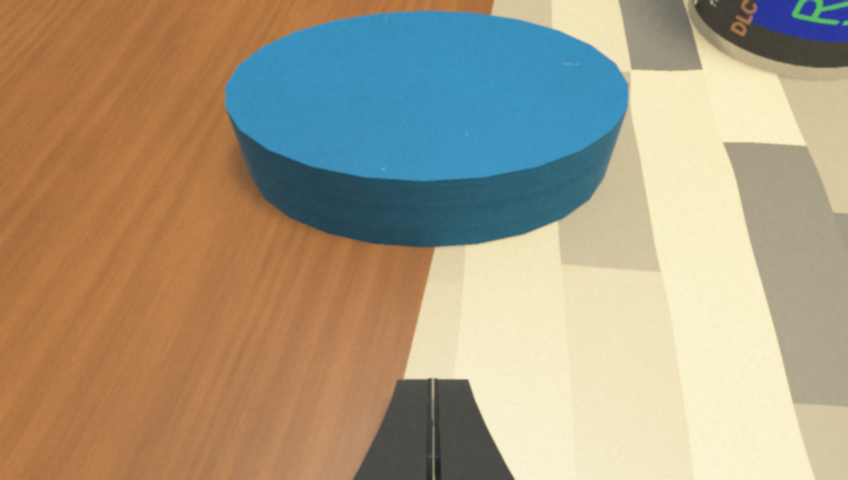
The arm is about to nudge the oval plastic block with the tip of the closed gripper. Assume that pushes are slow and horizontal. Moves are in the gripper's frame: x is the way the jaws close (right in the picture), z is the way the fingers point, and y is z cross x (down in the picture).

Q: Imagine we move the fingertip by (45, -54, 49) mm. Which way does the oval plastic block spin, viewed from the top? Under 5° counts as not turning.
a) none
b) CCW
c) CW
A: b
